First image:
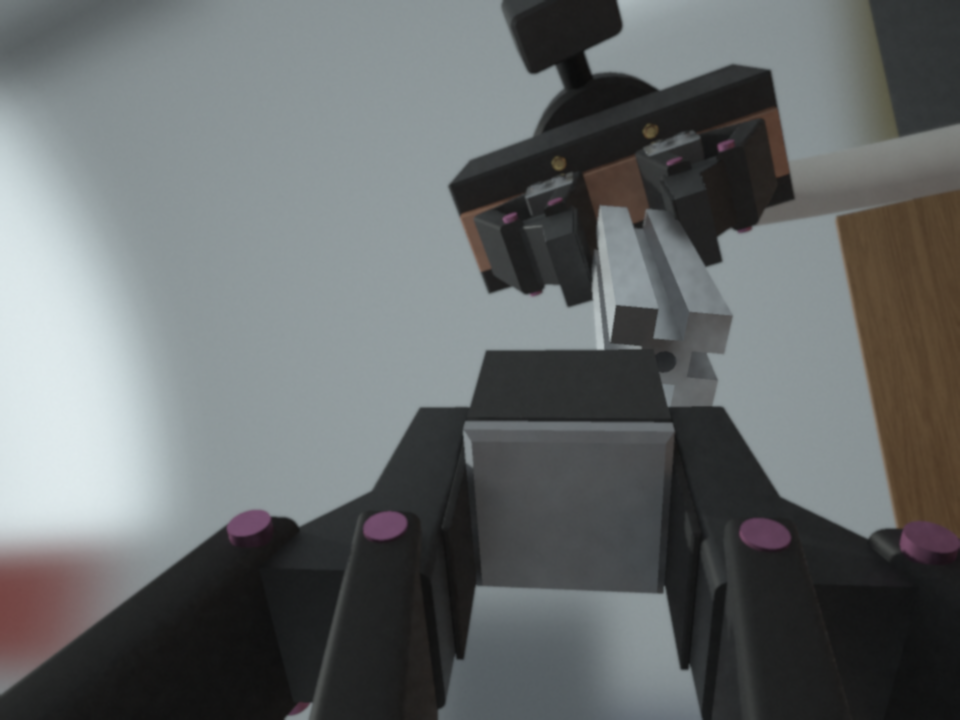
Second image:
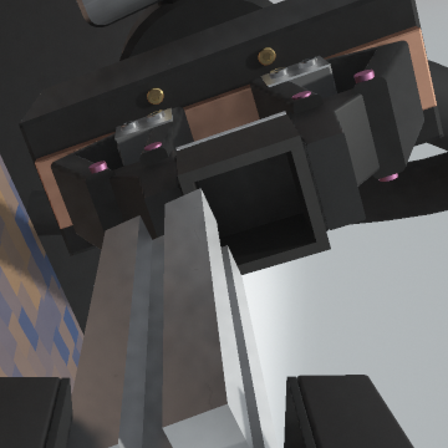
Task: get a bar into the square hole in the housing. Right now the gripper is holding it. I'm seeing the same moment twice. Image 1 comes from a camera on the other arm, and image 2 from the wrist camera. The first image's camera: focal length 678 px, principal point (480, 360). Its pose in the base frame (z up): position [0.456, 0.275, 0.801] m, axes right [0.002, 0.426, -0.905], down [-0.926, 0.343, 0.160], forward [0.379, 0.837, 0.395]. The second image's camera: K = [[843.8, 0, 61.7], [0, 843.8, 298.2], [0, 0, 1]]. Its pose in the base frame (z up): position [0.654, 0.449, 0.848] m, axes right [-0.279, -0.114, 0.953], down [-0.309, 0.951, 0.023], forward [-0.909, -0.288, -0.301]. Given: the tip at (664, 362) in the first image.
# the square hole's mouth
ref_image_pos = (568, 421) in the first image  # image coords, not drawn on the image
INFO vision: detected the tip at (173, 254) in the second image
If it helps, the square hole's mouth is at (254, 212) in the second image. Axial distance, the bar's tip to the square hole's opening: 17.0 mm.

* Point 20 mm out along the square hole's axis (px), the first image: (569, 368)
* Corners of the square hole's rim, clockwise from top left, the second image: (192, 182), (291, 150), (316, 242), (220, 270)
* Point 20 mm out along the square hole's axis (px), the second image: (264, 245)
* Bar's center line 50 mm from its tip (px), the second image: (176, 380)
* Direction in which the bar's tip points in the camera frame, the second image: [0.11, -0.40, 0.91]
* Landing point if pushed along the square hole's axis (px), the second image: (173, 225)
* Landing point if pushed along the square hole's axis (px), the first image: (677, 408)
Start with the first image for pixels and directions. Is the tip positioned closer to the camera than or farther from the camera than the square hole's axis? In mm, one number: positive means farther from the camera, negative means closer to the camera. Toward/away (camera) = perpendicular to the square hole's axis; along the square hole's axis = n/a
-0.4
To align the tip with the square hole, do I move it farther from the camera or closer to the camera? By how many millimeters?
Farther, 0.4 mm
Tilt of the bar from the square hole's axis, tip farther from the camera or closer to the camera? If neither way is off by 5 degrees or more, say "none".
none
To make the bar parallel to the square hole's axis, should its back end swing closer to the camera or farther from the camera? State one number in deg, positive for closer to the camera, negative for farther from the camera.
0
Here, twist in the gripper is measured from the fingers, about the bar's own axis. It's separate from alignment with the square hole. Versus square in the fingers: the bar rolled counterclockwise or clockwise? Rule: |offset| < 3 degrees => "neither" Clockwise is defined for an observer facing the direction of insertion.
Counterclockwise
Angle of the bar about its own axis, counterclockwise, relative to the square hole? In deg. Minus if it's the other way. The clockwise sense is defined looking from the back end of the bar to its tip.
7
